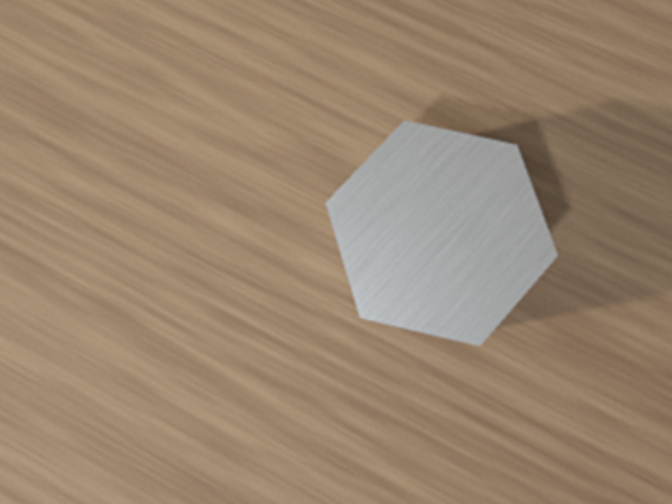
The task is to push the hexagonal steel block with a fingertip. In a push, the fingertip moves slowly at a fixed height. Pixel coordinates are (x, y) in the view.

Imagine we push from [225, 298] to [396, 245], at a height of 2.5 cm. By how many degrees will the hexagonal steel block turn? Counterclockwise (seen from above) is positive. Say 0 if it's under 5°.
0
